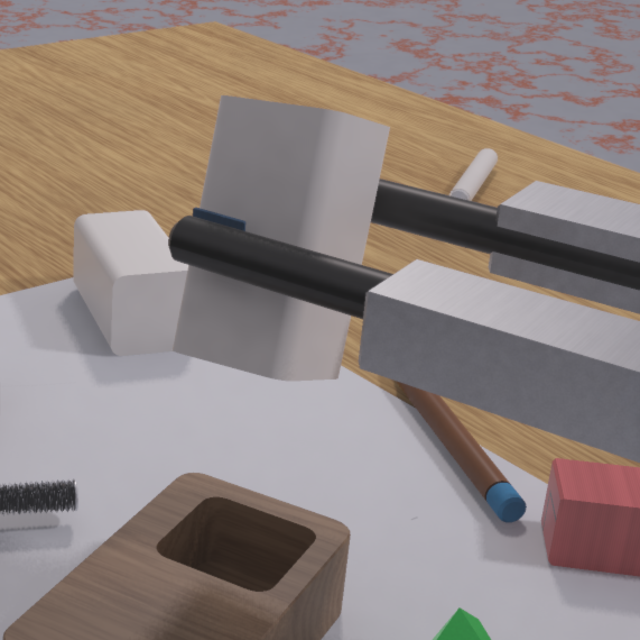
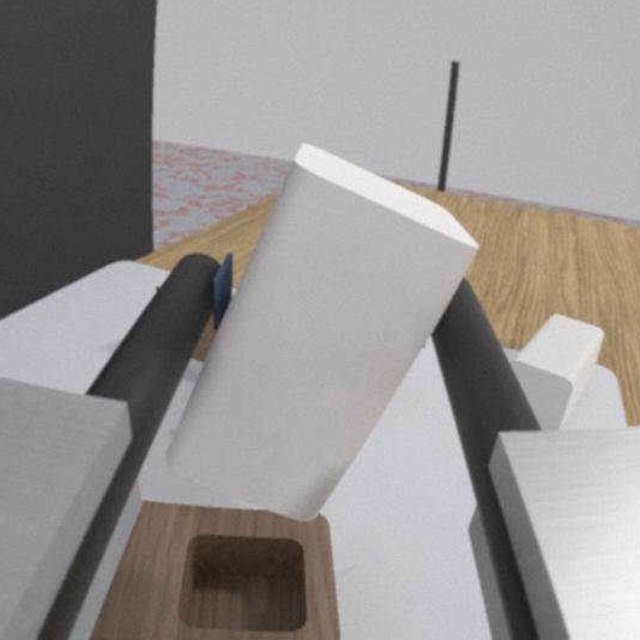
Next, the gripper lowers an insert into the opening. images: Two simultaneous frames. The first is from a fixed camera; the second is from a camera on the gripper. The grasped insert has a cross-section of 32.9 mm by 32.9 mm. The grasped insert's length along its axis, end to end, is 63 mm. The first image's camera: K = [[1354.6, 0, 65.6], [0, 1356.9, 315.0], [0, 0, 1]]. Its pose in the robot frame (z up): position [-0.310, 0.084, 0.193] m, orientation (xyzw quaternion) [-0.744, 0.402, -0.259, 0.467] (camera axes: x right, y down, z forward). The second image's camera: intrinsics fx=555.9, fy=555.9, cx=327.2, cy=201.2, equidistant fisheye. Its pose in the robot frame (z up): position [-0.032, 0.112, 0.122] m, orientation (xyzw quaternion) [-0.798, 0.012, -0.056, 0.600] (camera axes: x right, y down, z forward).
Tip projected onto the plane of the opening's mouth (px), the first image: (242, 538)
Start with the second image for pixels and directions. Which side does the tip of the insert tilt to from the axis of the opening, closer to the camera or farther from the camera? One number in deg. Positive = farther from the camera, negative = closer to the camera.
-1
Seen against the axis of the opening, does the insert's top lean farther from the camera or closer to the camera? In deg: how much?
1° farther
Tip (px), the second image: (250, 449)
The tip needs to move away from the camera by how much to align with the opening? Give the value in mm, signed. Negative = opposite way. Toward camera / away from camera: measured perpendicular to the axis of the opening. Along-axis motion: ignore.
0.6
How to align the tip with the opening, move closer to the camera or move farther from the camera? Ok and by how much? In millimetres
0.6 mm farther
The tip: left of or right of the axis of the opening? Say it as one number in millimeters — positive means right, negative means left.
2.1
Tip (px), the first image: (255, 364)
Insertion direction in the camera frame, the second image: [-0.07, 0.96, 0.27]
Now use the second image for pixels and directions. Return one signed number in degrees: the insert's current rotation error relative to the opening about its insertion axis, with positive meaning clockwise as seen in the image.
5
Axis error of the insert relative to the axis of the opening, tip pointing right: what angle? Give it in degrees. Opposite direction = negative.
-21
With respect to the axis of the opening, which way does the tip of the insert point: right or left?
Left
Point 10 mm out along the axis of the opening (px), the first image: (239, 509)
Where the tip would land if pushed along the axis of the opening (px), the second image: (251, 582)
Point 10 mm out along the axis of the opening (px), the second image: (243, 560)
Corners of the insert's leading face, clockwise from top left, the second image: (196, 382), (321, 433), (318, 527), (159, 466)
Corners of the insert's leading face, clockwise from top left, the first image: (164, 349), (232, 349), (344, 378), (282, 381)
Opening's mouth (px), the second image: (243, 580)
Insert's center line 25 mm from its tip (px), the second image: (296, 360)
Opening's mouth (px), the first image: (236, 541)
